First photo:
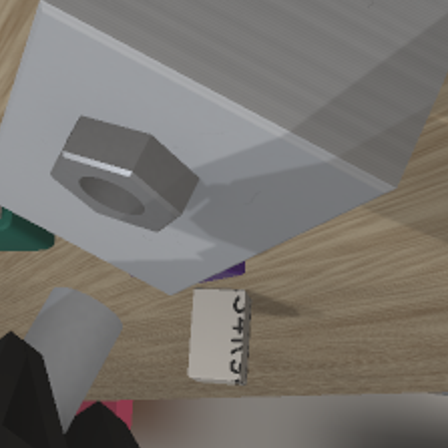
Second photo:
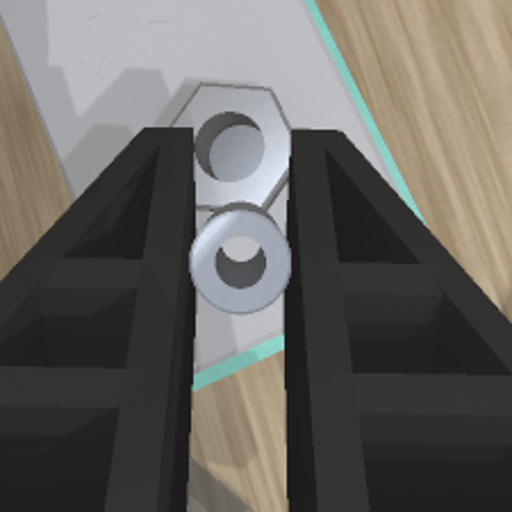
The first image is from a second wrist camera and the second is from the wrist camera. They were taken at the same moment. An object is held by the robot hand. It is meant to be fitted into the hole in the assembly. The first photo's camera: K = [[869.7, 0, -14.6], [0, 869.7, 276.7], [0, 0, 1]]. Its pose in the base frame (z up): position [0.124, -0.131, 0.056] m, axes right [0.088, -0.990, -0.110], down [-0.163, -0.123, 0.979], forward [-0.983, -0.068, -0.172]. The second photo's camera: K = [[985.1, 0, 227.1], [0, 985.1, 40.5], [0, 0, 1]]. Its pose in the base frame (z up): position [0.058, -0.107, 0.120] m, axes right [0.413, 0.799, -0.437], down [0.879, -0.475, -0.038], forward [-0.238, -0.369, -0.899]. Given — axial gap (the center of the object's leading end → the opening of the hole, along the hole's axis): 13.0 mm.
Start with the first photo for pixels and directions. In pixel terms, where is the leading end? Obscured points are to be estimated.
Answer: (86, 309)

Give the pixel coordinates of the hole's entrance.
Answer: (111, 196)

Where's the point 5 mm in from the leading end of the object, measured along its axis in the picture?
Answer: (58, 360)

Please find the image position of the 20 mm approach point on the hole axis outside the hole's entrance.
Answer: (17, 380)

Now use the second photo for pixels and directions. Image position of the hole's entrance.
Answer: (229, 146)

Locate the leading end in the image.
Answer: (240, 241)

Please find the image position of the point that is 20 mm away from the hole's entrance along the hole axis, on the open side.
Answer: (200, 121)

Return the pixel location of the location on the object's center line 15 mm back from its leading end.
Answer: (240, 256)

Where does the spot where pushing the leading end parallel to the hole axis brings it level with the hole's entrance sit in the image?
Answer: (255, 242)

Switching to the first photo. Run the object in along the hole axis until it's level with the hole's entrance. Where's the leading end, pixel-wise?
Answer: (153, 176)

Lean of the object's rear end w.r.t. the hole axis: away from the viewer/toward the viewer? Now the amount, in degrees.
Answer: Toward, 7°

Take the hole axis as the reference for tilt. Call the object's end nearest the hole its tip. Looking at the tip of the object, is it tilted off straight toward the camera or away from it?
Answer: Away

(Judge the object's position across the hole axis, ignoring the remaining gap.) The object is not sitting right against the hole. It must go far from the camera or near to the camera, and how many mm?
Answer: Far from the camera, by 9.3 mm.

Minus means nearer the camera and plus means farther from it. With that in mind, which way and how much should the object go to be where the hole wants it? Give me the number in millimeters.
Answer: +9.3 mm

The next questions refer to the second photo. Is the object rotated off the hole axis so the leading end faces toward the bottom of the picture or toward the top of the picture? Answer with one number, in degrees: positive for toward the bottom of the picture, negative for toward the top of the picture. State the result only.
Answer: -4

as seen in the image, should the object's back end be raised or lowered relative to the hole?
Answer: it should be raised.
